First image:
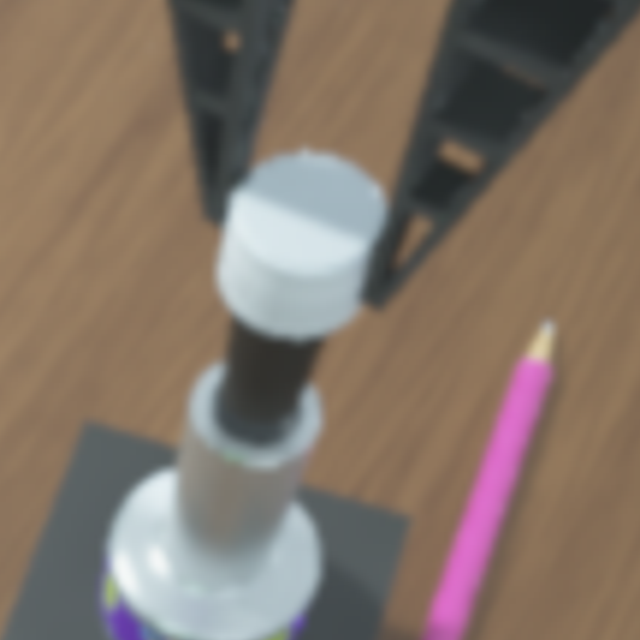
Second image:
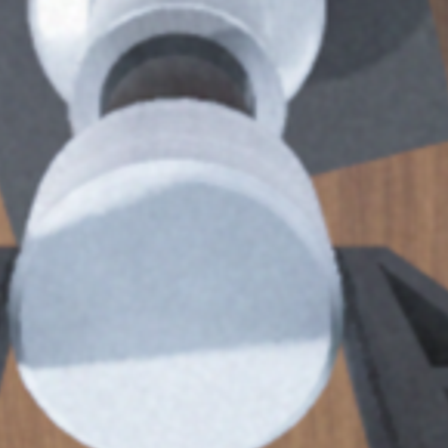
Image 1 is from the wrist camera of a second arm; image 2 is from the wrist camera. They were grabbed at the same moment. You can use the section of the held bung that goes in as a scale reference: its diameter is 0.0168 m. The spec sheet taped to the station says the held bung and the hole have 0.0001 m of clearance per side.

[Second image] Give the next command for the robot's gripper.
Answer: It's lined up and straight, so guide it straight in.
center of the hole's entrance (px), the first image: (256, 407)
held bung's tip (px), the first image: (261, 389)
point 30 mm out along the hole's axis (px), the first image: (289, 293)
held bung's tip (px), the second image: (177, 125)
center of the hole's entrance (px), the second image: (177, 109)
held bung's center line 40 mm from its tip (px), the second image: (176, 300)
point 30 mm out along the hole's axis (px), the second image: (177, 215)
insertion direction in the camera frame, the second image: [0.00, -0.24, 0.97]
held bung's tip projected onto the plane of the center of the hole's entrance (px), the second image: (177, 110)
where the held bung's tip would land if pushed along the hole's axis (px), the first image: (256, 408)
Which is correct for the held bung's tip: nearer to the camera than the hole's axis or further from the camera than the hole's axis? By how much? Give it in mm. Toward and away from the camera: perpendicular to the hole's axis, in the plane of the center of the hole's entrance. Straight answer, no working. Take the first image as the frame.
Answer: nearer, 0.1 mm
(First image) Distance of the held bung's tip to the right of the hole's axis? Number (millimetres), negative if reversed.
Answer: 0.0
